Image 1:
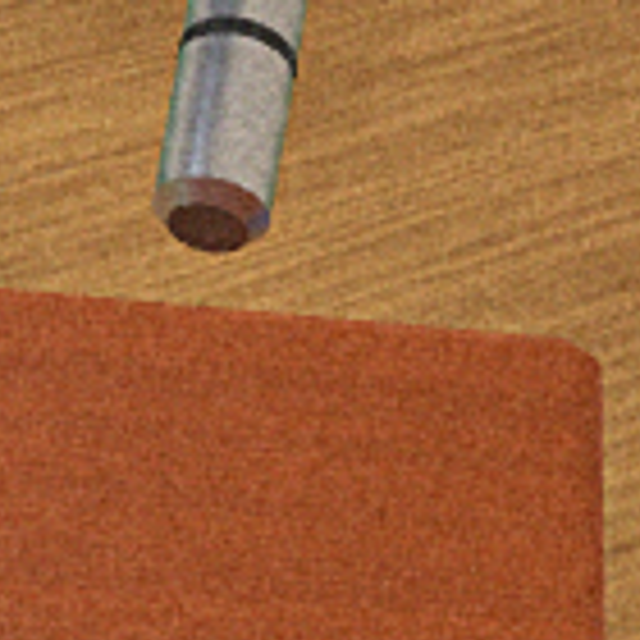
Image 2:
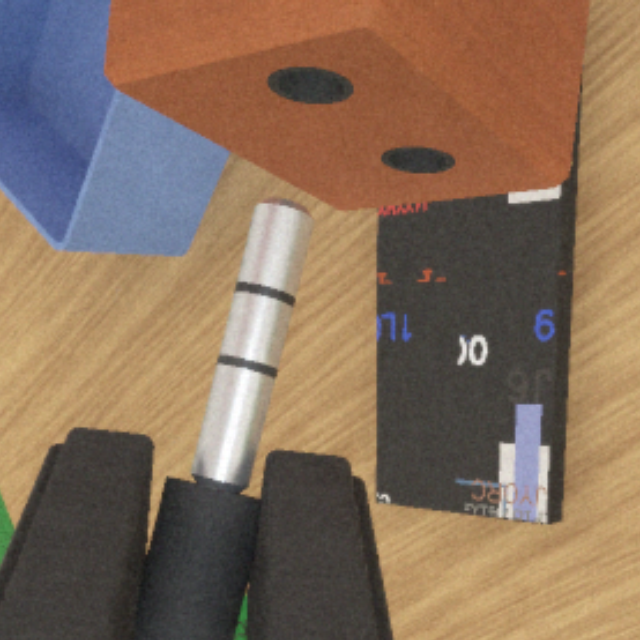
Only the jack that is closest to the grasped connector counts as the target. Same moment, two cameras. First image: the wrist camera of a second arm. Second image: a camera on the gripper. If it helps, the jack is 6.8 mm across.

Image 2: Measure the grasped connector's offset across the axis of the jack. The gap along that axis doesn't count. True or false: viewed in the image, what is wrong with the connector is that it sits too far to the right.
False
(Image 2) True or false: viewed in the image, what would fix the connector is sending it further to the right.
True
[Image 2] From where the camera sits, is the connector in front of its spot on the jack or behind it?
behind
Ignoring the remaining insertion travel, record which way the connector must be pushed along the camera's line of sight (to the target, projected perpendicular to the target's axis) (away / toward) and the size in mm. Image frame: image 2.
Toward, 3.2 mm
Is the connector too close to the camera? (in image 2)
No.
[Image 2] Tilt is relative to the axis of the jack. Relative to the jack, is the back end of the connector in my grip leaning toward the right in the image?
No
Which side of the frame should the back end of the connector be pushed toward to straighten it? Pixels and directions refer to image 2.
Right
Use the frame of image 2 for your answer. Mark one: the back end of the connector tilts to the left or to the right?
left
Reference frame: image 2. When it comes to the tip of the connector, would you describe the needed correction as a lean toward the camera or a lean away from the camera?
Away
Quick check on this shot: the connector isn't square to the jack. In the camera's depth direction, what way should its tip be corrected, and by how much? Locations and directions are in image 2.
Away from the camera, 2°
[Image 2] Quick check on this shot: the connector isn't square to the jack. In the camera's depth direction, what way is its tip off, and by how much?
Toward the camera, 2°
